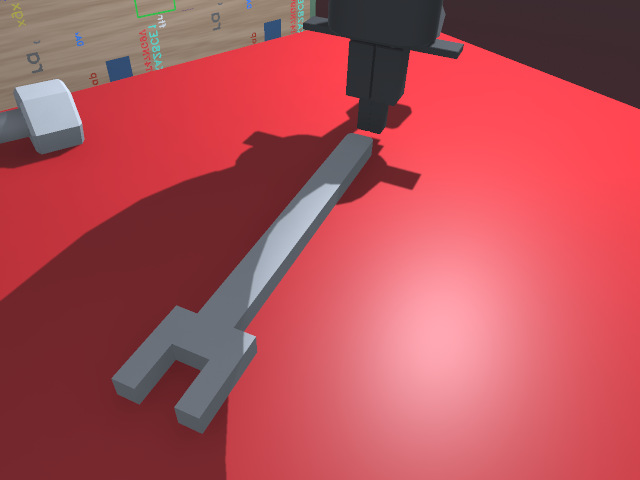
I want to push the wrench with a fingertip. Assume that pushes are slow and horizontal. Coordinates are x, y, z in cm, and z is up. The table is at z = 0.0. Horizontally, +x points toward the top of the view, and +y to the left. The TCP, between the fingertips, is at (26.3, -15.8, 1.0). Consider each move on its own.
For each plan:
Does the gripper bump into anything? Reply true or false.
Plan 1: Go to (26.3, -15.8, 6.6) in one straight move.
false
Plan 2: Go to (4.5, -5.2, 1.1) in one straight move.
true
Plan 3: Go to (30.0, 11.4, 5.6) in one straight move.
false
